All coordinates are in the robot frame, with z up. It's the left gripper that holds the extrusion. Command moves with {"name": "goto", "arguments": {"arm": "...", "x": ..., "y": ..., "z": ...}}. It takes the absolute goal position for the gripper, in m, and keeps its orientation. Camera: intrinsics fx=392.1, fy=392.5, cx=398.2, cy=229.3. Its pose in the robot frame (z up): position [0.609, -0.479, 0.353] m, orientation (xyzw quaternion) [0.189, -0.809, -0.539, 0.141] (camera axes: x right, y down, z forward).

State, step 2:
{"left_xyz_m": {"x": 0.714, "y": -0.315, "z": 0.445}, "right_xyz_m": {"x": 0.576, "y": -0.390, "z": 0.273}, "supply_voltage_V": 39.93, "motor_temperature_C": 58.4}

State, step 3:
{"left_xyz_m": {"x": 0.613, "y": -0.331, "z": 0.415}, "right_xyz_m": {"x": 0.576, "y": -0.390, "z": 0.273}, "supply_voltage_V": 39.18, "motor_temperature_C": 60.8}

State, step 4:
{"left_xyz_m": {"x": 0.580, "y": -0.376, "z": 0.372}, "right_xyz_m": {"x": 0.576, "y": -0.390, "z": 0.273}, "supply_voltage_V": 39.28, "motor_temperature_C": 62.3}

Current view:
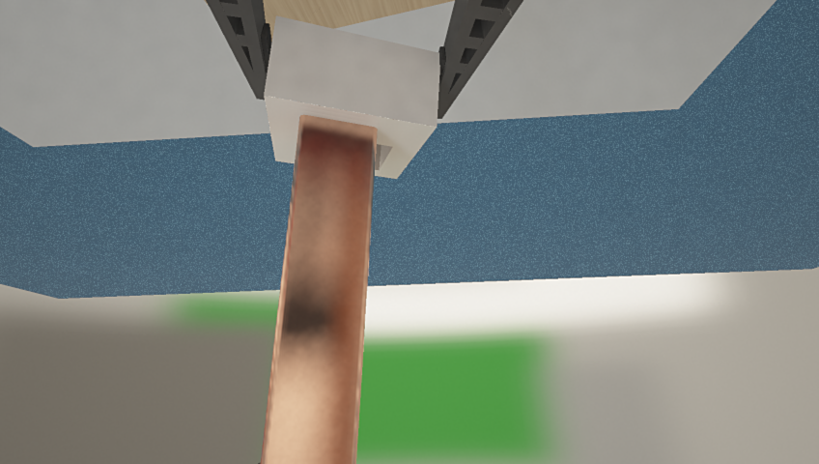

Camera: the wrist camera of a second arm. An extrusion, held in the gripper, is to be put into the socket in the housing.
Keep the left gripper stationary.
{"name": "goto", "arguments": {"arm": "left", "x": 0.580, "y": -0.376, "z": 0.372}}
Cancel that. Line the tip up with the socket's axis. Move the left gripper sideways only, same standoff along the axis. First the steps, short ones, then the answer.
Now at {"x": 0.580, "y": -0.376, "z": 0.372}
Move by {"x": -0.008, "y": 0.010, "z": -0.002}
x: 0.580 - 0.008 = 0.572
y: -0.376 + 0.010 = -0.366
z: 0.372 - 0.002 = 0.370
So: {"name": "goto", "arguments": {"arm": "left", "x": 0.572, "y": -0.366, "z": 0.370}}
